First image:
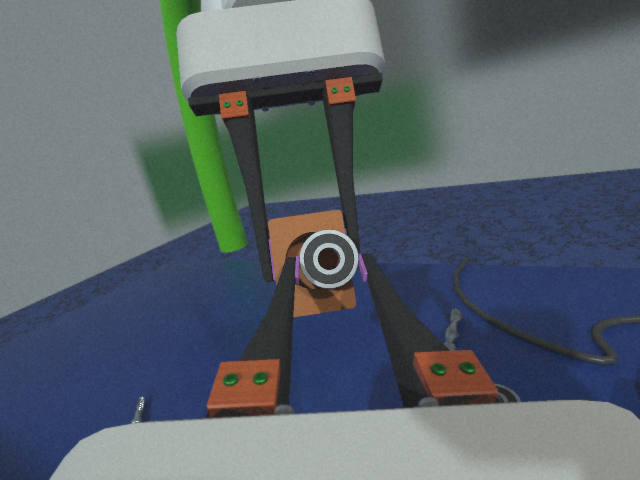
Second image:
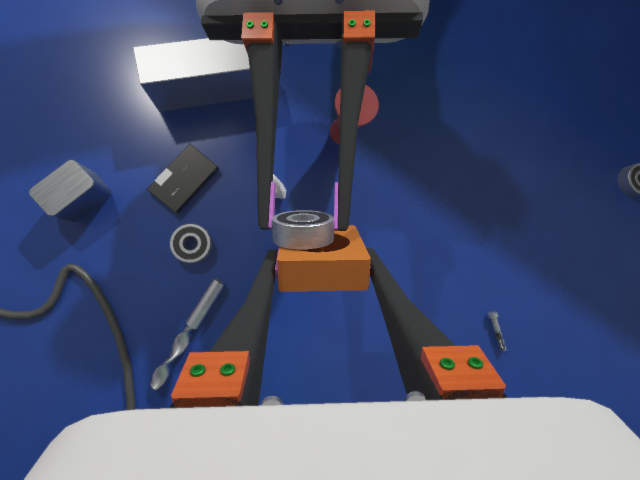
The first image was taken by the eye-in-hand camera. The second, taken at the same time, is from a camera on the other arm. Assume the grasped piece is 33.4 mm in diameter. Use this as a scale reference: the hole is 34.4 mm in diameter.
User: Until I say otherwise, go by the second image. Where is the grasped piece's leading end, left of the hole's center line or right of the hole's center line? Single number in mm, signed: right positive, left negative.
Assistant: -8
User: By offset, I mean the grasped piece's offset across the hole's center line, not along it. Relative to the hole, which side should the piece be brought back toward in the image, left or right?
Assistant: Right
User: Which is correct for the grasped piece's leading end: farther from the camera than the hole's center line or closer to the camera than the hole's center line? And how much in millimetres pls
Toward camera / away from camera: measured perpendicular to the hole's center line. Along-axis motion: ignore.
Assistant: Farther, 1 mm
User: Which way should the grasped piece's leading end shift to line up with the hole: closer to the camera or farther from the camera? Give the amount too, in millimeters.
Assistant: Closer, 1 mm
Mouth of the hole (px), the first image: [314, 260]
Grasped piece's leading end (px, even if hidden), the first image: [328, 260]
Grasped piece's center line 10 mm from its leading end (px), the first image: [328, 258]
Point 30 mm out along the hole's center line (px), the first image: [313, 256]
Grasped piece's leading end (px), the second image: [303, 239]
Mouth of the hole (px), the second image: [318, 241]
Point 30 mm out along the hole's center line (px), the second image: [318, 186]
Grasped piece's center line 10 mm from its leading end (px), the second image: [303, 221]
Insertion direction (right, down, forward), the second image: [0.00, 0.95, 0.31]
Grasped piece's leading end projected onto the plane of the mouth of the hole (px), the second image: [303, 240]
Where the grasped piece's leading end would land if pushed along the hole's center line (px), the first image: [328, 260]
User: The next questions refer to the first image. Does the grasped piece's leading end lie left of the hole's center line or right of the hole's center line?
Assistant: Right
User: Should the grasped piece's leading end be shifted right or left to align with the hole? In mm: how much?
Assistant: Left, 8 mm
